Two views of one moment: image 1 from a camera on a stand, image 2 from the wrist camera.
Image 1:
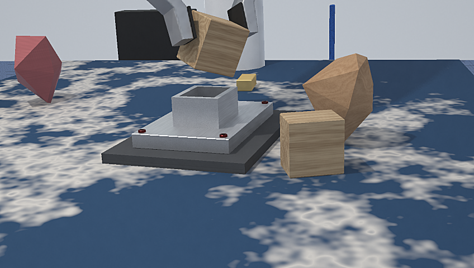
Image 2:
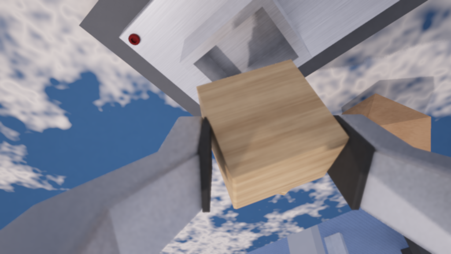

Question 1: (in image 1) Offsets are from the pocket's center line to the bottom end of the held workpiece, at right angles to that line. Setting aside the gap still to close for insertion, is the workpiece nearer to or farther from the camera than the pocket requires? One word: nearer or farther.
nearer

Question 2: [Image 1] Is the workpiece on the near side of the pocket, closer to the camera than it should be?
Yes

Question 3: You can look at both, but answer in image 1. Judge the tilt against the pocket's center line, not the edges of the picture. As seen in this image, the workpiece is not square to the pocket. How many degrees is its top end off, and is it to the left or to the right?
22 degrees, to the right

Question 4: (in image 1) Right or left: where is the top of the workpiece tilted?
right

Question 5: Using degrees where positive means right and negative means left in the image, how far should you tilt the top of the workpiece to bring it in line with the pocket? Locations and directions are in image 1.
-22°
